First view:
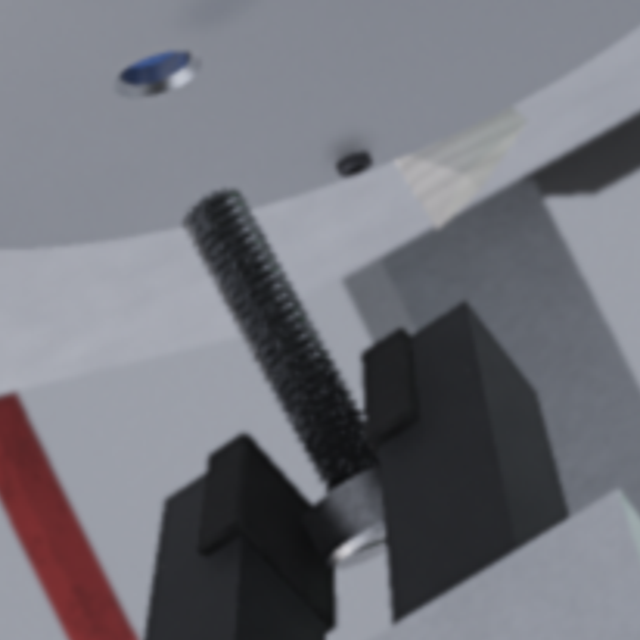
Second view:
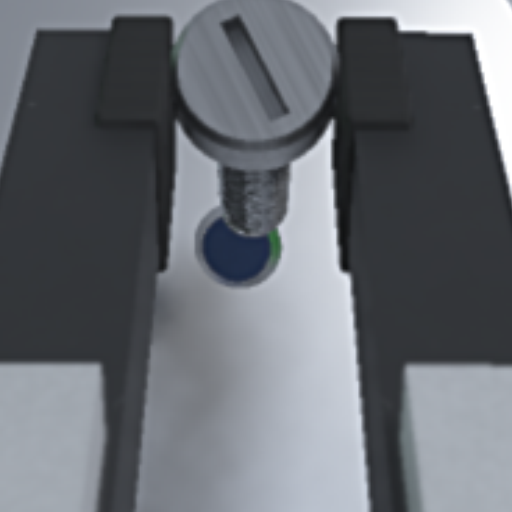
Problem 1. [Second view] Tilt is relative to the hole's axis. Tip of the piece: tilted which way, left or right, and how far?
10° to the right
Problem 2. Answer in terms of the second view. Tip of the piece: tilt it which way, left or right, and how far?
10° to the left
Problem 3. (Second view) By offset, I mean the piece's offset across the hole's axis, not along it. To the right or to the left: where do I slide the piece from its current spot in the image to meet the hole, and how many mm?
To the right, 1.3 mm
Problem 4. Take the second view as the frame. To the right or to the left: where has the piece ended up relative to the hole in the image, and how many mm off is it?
To the left, 1.3 mm
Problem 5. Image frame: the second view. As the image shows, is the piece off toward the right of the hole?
No
